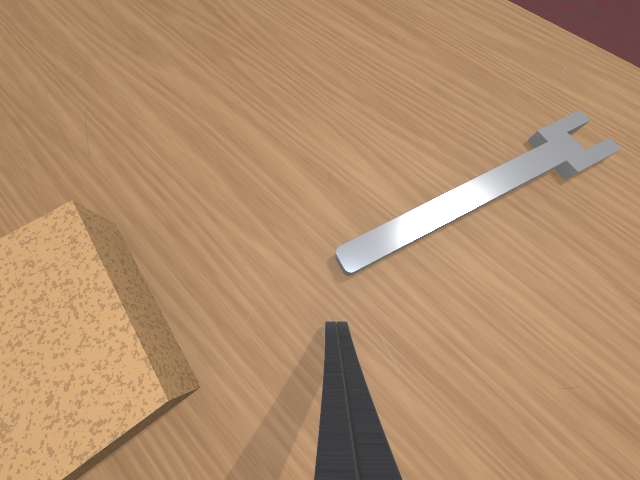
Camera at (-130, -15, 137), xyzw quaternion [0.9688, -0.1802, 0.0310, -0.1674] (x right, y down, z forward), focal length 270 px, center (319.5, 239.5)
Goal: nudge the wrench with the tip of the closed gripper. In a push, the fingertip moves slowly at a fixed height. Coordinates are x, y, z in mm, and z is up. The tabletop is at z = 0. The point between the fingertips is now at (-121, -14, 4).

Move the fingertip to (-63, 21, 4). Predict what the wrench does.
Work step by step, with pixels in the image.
The push goes from (336, 327) to (410, 221).
In the image, it goes mostly up.
The center of mass is at (489, 187).
The push's line passes left of the center of mass.
Pushing up, left of the center of mass, turns it clockwise.
Answer: It slides, and turns clockwise by about 10° (seen from above).

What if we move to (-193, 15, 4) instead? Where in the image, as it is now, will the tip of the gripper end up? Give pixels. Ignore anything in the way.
(171, 325)
